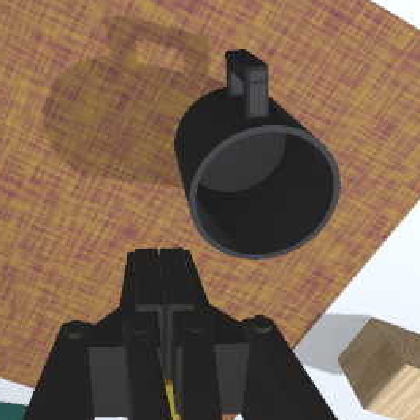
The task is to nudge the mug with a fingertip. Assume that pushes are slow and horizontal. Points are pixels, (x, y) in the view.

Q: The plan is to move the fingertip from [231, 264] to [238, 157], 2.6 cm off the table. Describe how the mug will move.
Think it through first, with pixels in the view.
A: In the view, it goes mostly up.
The center of mass is at [243, 153]. Projected to the push's height, it's at [239, 148].
The push's line passes through the center of mass.
Pushing up, through the center of mass, slides it with almost no turn.
Answer: It slides along with almost no turn.
